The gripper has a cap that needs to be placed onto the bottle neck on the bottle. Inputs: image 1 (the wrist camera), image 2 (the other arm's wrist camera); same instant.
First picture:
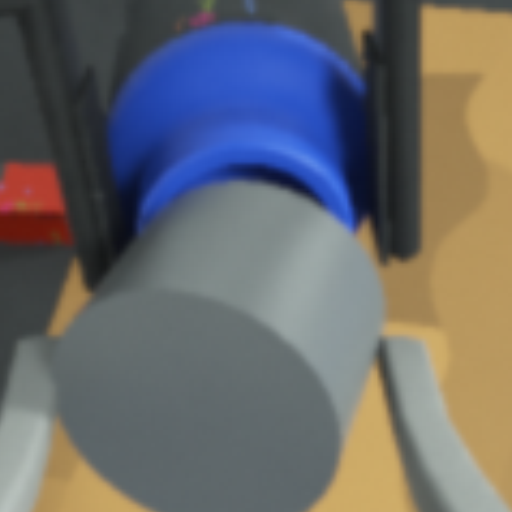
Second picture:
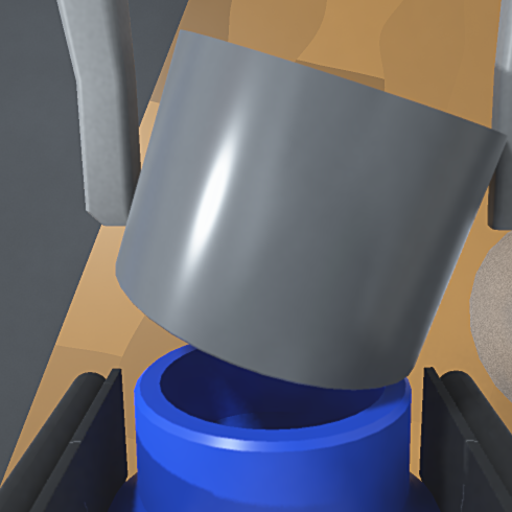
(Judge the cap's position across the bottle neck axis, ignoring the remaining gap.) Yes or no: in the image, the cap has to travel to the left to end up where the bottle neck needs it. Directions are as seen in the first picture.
Yes
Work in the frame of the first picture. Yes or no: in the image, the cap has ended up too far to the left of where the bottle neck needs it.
No
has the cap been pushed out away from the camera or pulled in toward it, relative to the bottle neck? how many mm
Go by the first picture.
pushed out away from the camera, 6 mm
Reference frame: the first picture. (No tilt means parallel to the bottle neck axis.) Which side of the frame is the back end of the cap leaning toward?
Left
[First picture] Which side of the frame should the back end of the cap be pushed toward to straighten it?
Right
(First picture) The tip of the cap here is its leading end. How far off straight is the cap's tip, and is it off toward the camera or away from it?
3.8°, away from the camera
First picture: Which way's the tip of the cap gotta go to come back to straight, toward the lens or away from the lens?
Toward
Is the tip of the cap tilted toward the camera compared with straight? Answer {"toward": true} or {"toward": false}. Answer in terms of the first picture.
{"toward": false}
